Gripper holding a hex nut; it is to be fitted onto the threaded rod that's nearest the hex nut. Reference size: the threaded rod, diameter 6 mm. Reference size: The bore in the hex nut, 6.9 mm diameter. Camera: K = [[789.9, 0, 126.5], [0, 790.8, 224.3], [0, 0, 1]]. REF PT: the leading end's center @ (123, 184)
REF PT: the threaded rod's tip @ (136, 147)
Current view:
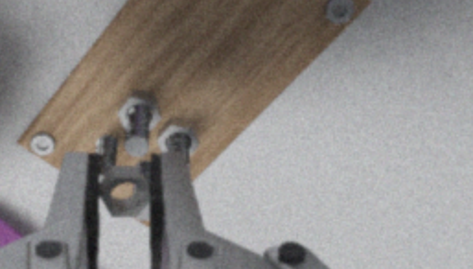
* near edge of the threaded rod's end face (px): (137, 136)
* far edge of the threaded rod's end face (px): (135, 157)
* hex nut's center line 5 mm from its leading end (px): (126, 197)
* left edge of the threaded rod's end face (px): (124, 145)
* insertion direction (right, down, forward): [0.05, -0.60, 0.80]
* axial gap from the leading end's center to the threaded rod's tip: 21.5 mm
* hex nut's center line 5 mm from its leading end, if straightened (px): (121, 198)
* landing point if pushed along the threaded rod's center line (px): (128, 133)
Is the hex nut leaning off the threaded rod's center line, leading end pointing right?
no
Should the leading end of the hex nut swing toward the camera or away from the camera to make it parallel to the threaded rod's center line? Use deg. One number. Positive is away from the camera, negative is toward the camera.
-3.1
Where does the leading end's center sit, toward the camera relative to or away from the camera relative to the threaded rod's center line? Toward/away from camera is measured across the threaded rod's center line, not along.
toward
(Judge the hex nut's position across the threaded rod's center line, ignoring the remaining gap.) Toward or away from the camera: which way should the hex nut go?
Away from the camera
